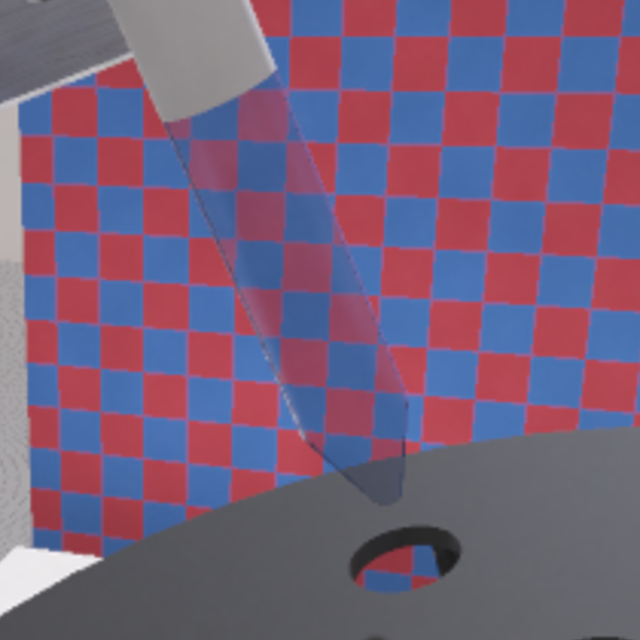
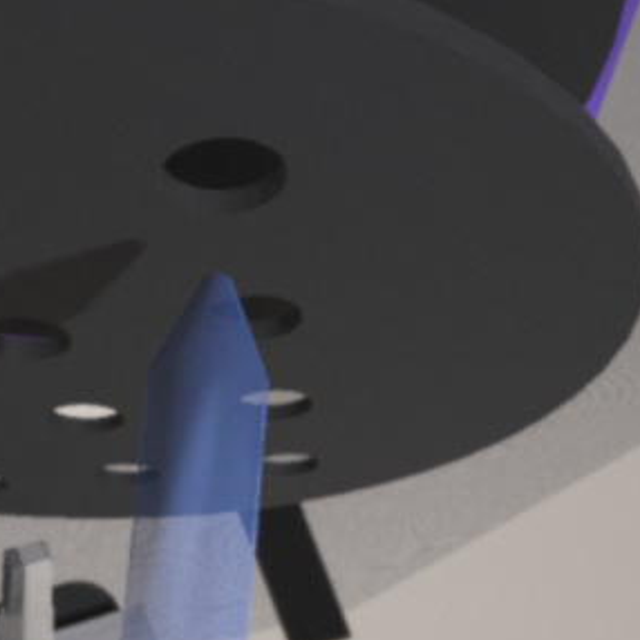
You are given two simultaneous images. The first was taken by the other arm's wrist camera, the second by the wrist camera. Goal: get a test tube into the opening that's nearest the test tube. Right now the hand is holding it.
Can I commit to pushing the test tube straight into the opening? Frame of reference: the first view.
Not yet. Tilt the test tube's rear end 6° right and 3° closer to the camera, pivoting on its leading end. Shift the test tube 3 mm farther from the camera. Then slide it straight in.
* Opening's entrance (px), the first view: (404, 558)
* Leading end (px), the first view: (389, 498)
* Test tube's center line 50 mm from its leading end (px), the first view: (238, 141)
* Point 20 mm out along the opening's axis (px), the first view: (368, 430)
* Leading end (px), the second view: (217, 282)
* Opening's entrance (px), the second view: (222, 178)
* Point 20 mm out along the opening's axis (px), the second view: (224, 343)
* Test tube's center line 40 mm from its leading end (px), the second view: (186, 609)
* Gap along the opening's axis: 11 mm
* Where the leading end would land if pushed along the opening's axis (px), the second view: (216, 192)
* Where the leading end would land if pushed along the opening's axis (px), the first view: (408, 569)
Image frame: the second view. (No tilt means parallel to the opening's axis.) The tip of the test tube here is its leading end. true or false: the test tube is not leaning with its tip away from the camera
false
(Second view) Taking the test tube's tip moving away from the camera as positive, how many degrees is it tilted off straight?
5°
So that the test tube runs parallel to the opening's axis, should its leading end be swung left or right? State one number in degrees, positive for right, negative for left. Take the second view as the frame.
-5
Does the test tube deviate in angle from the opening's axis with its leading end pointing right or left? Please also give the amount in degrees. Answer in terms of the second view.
Right, 5°
